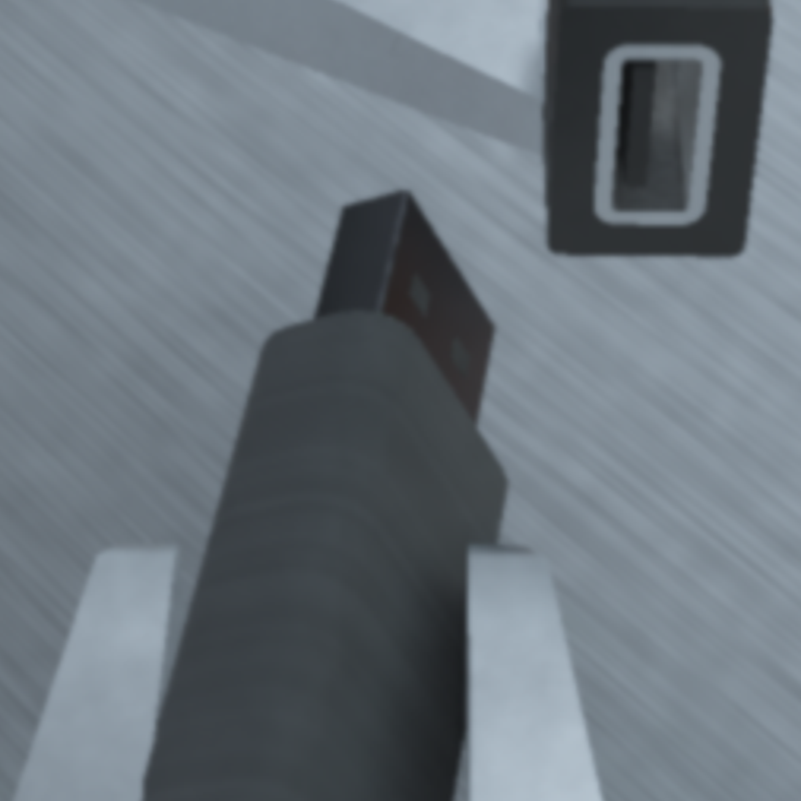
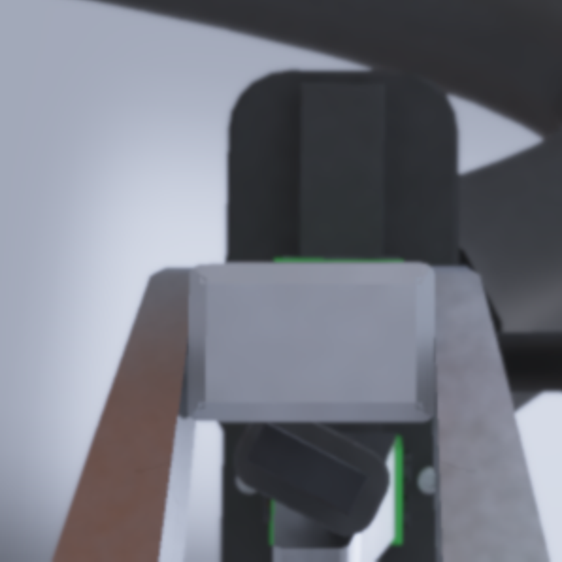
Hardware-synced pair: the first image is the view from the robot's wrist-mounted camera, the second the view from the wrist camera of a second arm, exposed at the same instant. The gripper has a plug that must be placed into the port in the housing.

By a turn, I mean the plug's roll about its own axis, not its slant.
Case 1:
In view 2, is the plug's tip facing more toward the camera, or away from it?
toward

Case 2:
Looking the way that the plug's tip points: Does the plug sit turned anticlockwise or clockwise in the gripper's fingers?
anticlockwise

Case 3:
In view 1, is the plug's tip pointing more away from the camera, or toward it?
away

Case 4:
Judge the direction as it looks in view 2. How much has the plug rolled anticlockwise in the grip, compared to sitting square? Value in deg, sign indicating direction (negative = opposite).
-27
